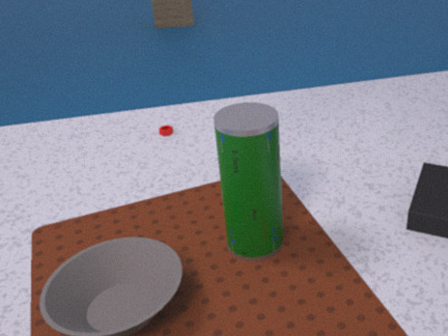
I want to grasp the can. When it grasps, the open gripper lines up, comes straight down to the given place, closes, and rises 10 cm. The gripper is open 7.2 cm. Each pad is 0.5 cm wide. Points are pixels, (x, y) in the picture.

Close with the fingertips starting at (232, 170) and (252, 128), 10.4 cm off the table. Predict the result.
It's held firmly, and lifts cleanly.
